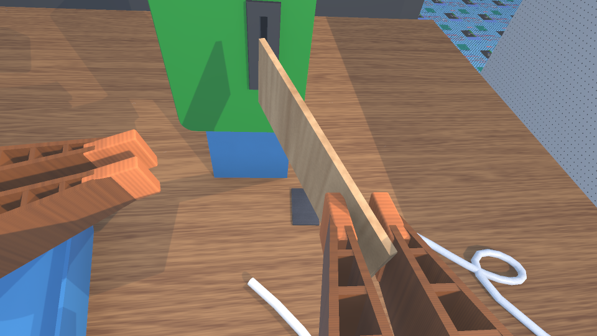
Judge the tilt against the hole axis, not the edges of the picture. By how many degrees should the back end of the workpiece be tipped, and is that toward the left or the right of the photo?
21°, toward the left.

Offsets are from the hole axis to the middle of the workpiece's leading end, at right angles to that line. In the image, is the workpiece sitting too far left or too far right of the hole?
Left

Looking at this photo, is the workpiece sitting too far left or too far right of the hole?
It's sitting too far left.

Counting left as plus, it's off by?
1 mm

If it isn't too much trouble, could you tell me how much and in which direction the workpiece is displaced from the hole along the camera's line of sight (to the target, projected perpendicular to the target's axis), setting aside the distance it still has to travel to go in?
4 mm toward the camera

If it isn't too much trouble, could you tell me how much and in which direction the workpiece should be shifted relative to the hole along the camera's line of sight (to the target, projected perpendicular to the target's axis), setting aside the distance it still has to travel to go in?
4 mm away from the camera

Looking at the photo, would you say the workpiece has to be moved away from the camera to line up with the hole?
Yes

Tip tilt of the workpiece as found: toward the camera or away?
As found, the tip is tilted 6° toward the camera.

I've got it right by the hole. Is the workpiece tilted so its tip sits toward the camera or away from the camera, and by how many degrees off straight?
Tip toward the camera, 6°

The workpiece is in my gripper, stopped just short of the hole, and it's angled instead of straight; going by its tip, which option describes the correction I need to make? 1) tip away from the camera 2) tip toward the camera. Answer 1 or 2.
1
